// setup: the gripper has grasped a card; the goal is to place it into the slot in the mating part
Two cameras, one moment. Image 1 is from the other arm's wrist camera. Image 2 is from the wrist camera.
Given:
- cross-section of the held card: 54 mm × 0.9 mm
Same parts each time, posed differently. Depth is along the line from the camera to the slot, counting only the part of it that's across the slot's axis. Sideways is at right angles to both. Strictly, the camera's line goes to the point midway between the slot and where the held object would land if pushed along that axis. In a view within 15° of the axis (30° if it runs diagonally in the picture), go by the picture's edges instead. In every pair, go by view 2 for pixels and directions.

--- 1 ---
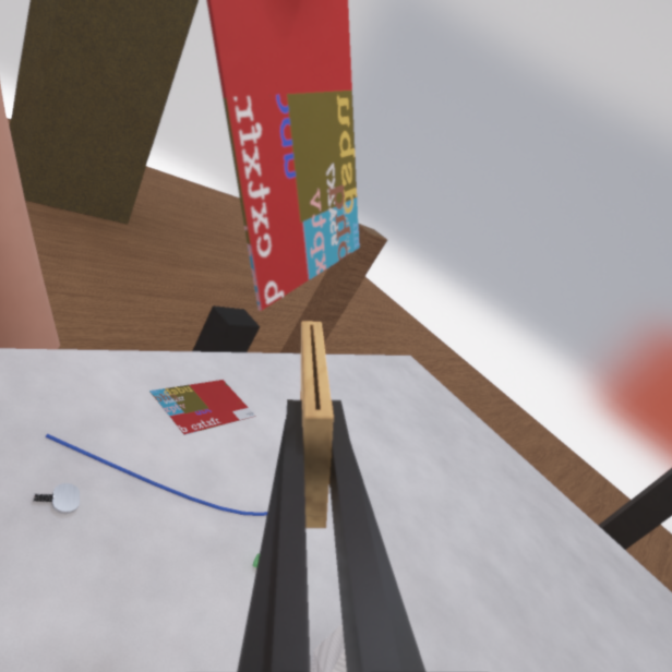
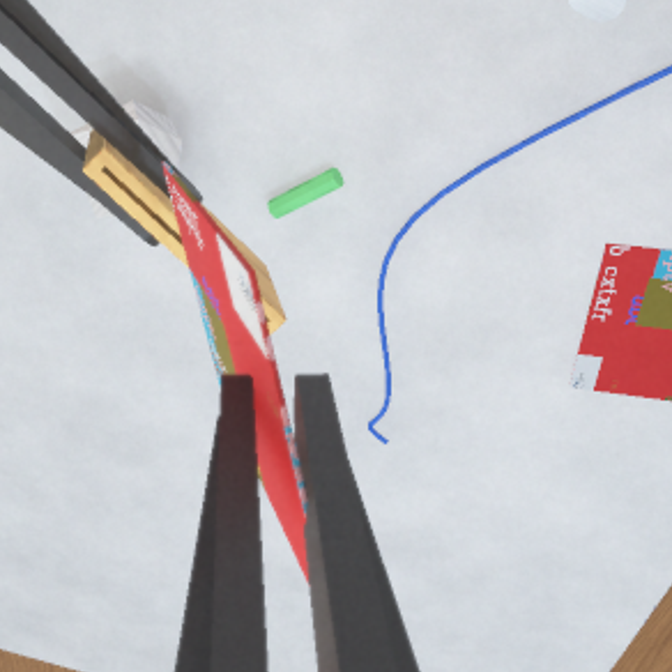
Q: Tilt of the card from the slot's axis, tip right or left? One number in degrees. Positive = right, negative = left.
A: -6
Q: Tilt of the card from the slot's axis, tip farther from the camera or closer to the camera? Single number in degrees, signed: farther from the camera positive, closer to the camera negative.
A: 4
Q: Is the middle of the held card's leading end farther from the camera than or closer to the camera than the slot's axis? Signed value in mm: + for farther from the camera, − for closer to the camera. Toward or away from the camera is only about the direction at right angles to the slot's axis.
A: -0.2
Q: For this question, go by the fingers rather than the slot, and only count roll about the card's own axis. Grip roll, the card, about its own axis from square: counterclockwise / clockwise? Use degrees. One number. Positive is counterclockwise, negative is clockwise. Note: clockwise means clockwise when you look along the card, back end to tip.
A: 13
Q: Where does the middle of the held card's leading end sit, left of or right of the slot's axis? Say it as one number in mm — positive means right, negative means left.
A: 0.0
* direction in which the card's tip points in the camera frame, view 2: [-0.20, -0.34, 0.92]
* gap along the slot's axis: 26.6 mm

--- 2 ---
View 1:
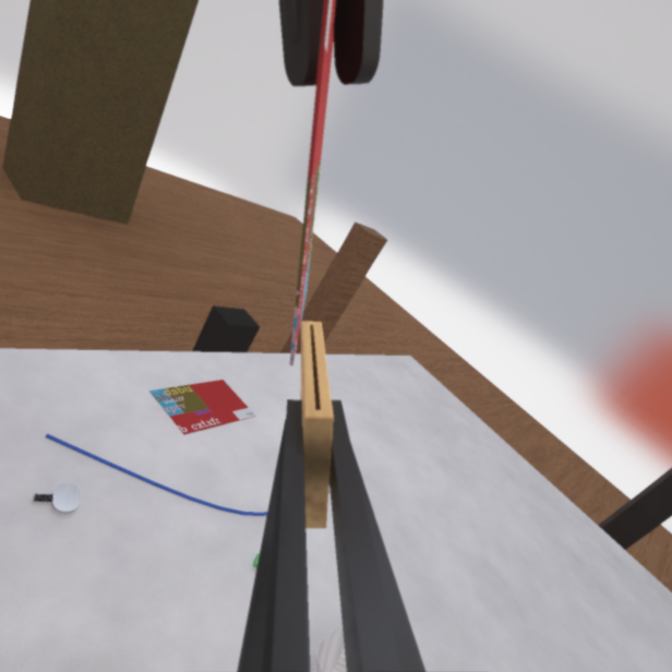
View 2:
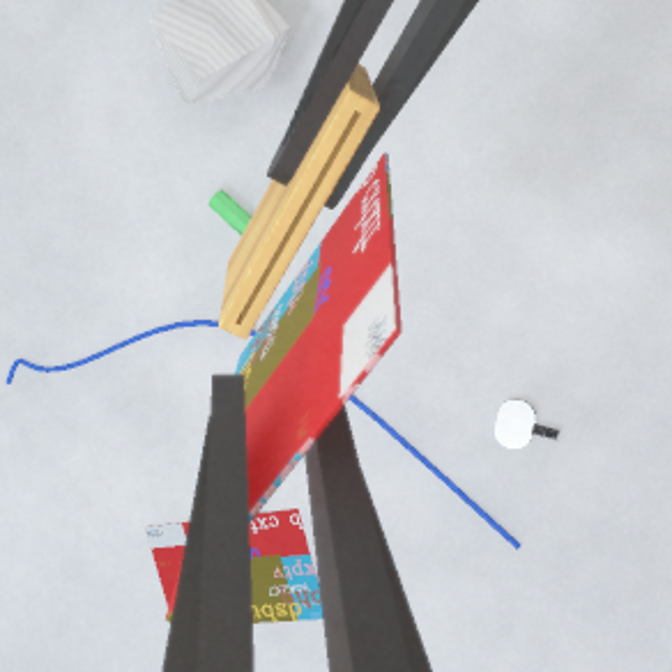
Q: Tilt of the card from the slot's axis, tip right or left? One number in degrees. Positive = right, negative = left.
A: 4
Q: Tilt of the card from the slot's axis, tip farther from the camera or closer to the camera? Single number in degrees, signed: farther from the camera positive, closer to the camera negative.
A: 2
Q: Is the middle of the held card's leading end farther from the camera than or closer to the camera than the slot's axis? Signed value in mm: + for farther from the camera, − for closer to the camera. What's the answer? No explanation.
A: 4.1
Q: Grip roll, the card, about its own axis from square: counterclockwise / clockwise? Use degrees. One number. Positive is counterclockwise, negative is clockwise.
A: -32
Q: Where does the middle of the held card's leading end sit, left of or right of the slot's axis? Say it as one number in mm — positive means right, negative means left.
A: 3.0
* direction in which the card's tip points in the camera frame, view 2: [0.12, -0.43, 0.89]
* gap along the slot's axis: 11.2 mm

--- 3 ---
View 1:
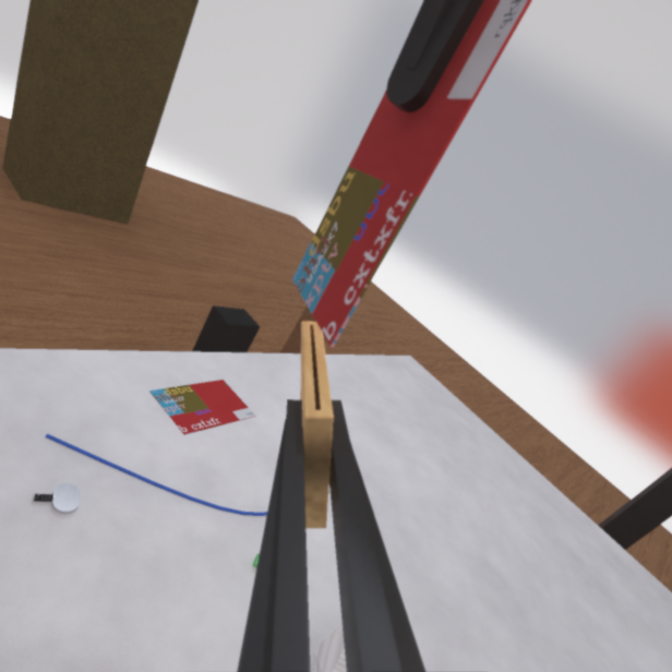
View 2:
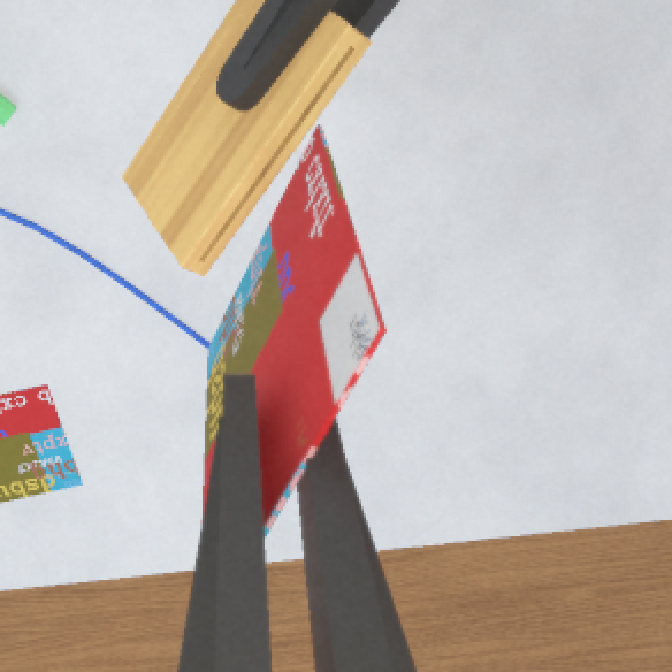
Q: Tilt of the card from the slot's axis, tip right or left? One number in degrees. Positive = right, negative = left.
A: 11
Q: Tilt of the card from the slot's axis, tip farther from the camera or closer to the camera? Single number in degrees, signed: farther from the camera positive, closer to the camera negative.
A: 24
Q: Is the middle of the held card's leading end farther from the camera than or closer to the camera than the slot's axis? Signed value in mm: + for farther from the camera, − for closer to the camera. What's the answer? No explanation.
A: 5.5
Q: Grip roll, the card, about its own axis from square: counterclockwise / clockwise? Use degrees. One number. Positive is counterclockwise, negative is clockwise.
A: -24
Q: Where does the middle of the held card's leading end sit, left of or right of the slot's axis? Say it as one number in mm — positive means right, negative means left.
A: -12.9
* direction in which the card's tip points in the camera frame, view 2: [-0.02, -0.49, 0.87]
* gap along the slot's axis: 11.1 mm

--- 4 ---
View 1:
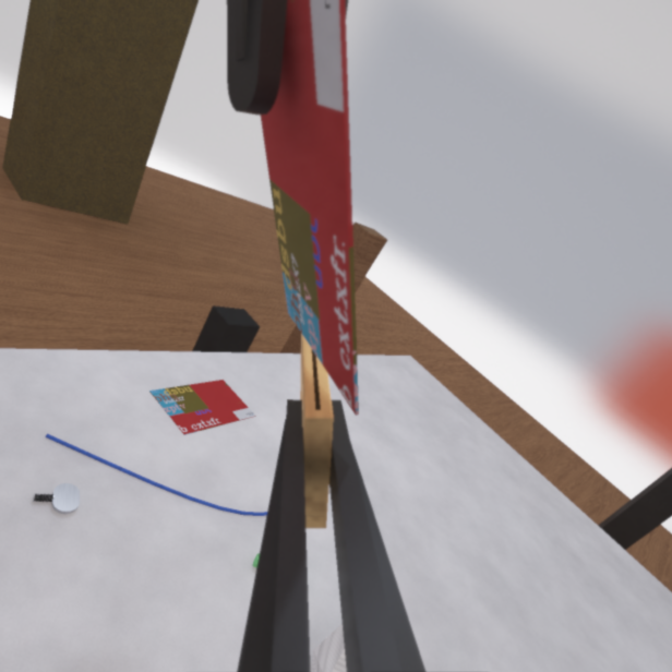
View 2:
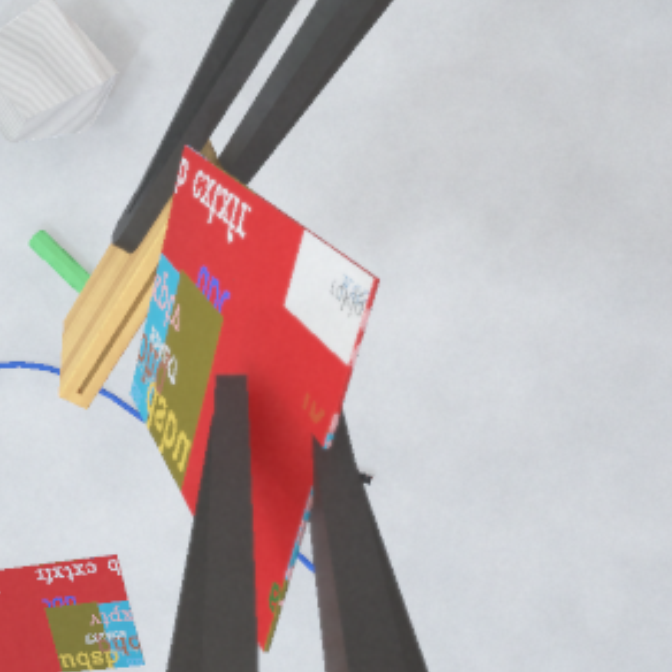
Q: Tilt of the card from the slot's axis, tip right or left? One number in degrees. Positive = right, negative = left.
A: -11
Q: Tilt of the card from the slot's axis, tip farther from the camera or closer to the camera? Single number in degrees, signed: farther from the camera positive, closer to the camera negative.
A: 2
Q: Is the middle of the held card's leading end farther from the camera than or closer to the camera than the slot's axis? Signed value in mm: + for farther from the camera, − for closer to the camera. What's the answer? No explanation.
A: -6.4
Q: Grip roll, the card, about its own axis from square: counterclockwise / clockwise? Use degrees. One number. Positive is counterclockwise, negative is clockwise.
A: -15
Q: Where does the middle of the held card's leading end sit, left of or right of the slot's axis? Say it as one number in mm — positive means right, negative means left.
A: 4.1
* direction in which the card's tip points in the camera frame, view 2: [-0.32, -0.38, 0.87]
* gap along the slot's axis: 5.2 mm

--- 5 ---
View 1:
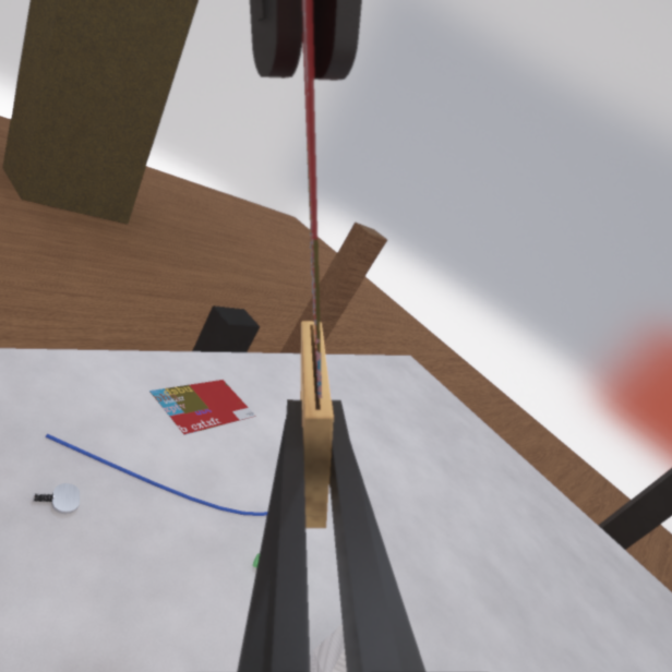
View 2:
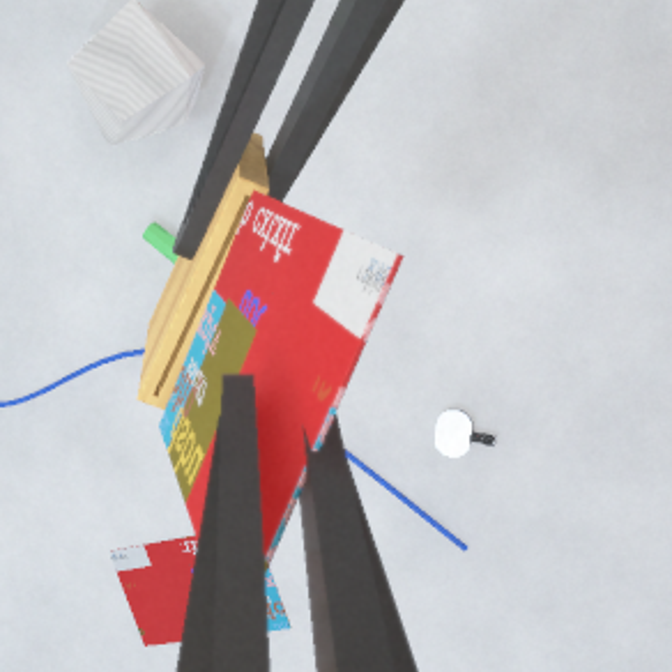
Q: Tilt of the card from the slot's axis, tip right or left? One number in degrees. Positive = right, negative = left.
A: -9
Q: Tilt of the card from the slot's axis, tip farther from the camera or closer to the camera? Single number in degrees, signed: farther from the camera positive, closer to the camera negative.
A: 15
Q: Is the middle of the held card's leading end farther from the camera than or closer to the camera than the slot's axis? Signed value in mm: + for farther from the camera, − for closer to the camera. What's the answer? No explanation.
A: -4.4
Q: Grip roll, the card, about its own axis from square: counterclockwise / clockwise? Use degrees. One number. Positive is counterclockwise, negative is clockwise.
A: -23
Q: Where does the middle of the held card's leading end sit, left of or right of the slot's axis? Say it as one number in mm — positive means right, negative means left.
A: 1.7
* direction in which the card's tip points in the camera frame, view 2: [-0.20, -0.26, 0.95]
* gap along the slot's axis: 13.5 mm

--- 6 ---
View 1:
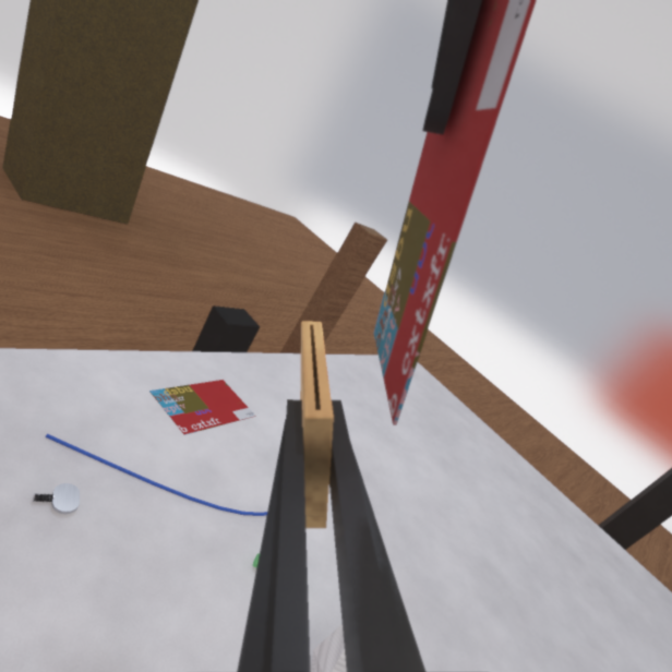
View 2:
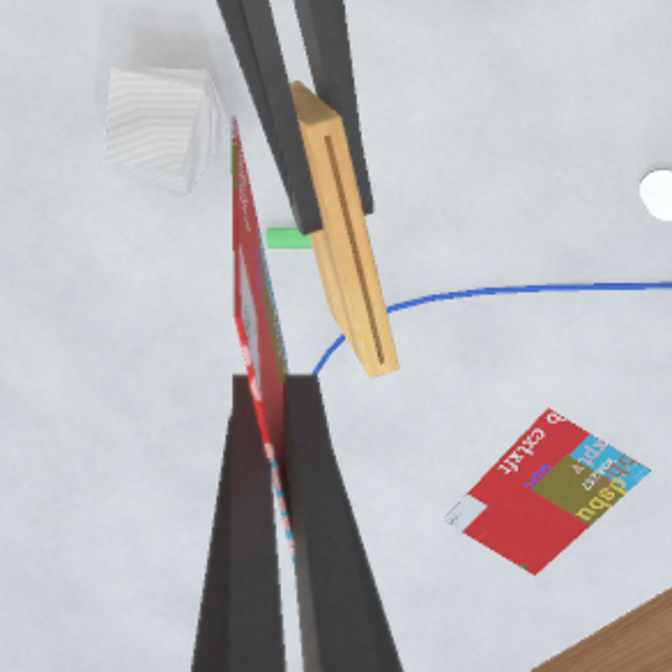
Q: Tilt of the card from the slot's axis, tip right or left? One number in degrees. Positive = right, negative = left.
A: 8
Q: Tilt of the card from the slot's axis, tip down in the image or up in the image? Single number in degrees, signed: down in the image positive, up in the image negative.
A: -3
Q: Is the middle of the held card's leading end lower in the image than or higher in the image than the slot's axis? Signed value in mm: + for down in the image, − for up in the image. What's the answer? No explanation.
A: -5.0
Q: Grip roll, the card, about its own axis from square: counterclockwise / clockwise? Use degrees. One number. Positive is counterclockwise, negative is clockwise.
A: 12
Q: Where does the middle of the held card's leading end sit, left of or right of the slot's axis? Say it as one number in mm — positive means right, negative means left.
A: -21.2
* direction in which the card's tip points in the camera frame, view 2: [-0.02, -0.49, 0.87]
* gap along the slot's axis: 2.1 mm
